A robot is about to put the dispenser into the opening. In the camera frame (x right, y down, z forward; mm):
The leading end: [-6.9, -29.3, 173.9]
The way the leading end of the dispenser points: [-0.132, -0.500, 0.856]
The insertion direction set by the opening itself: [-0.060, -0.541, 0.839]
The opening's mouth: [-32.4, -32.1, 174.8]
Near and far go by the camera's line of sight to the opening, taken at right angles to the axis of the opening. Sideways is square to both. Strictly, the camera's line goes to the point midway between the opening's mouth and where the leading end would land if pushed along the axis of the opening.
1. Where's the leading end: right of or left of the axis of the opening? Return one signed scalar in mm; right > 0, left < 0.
+25.3
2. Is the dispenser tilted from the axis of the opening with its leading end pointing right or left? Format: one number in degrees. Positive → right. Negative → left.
-4
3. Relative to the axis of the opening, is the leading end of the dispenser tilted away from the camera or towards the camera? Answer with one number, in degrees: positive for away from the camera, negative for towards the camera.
+3
